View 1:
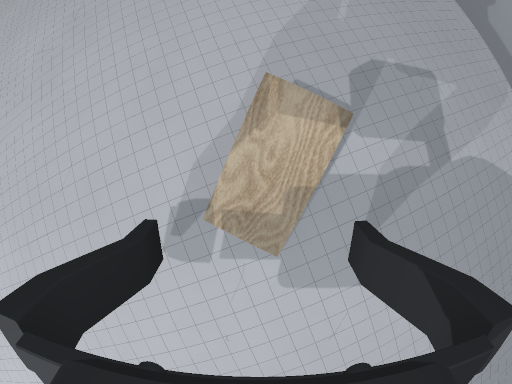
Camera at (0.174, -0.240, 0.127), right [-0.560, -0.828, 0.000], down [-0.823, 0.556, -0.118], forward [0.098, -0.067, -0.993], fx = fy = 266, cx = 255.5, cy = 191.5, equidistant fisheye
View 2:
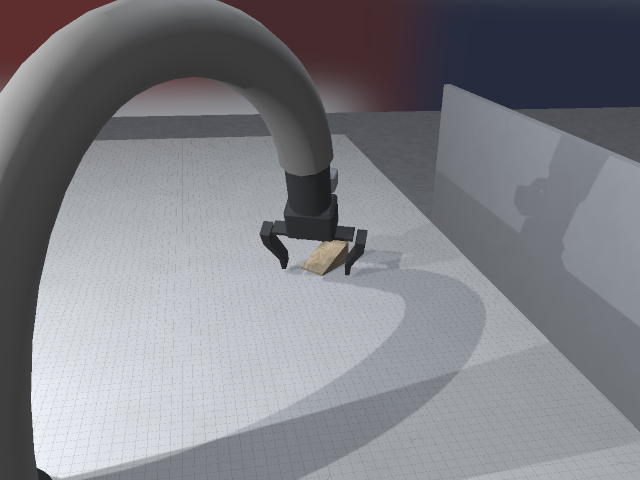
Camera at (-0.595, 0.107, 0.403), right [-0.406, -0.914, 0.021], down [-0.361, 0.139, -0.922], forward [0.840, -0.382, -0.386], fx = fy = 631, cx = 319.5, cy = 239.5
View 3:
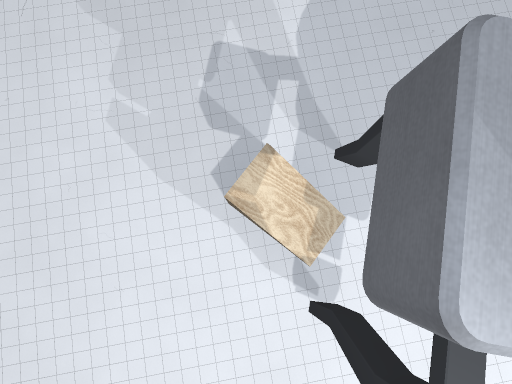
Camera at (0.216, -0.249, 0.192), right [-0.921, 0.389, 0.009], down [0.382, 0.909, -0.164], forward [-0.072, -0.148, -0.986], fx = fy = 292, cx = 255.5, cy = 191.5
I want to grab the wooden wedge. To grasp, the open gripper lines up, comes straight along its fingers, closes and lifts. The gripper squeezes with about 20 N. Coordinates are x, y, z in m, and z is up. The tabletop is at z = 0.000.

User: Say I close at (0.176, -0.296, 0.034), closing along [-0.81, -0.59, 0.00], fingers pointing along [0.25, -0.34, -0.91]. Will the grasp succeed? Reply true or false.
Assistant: false
